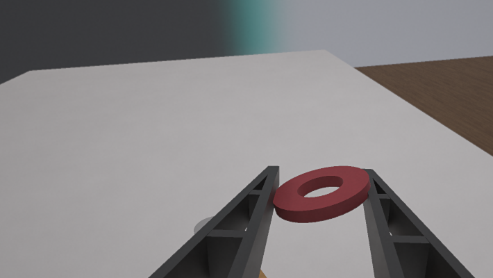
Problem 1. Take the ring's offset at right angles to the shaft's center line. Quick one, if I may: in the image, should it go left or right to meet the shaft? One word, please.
left
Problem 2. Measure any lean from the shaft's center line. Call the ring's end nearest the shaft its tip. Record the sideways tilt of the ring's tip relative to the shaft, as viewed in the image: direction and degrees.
Right, 10°
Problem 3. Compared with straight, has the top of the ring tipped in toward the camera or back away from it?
It has tipped 8 degrees back away from the camera.
